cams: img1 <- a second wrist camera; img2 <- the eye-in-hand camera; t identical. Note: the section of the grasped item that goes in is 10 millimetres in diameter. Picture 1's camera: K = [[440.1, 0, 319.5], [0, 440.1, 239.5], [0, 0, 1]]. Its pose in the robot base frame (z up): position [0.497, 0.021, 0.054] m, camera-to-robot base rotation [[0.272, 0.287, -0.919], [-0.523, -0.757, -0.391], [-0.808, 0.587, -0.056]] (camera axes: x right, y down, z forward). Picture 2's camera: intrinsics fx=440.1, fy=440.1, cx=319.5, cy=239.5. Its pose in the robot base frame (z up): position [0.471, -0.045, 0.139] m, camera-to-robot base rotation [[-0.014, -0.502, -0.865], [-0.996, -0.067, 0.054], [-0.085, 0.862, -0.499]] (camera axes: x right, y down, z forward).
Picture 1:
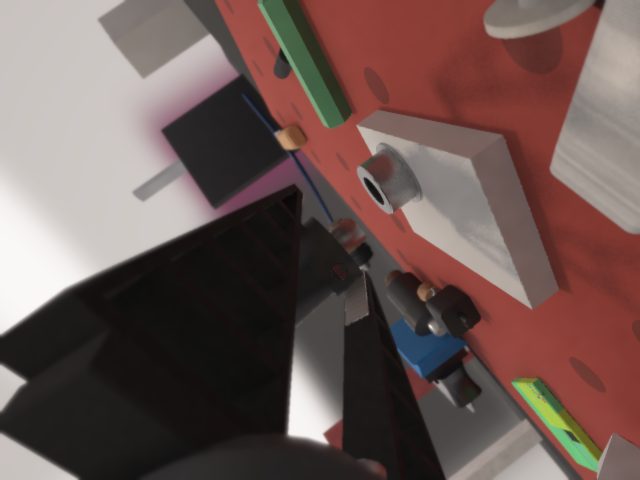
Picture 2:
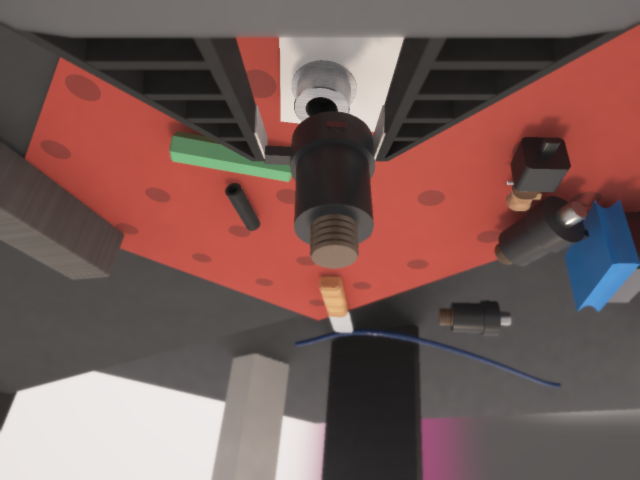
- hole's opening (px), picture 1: (373, 191)
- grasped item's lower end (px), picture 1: (357, 227)
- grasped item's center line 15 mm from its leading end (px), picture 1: (323, 257)
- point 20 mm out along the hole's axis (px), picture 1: (326, 225)
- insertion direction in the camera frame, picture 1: [0.81, -0.59, 0.06]
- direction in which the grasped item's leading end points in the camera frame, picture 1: [0.75, -0.66, 0.06]
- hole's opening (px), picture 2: (321, 109)
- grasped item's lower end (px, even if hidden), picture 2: (331, 123)
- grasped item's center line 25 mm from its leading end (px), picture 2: (332, 182)
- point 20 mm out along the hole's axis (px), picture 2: (316, 152)
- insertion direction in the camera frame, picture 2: [0.08, -0.86, 0.50]
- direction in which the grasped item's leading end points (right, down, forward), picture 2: [0.00, -0.84, 0.54]
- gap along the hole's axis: 0.012 m
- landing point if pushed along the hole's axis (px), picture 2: (334, 96)
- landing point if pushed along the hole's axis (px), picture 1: (387, 205)
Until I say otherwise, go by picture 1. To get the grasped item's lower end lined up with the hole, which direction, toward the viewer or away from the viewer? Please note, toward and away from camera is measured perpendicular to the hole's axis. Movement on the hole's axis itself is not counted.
away
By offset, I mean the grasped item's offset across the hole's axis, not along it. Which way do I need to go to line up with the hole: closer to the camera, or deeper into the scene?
Deeper into the scene.
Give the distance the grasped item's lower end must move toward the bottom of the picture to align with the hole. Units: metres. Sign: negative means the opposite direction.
-0.006
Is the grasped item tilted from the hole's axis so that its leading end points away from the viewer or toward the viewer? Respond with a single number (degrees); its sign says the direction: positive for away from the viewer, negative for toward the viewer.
0
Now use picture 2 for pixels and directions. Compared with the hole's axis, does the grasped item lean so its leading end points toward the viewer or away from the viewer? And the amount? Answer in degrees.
3 degrees away
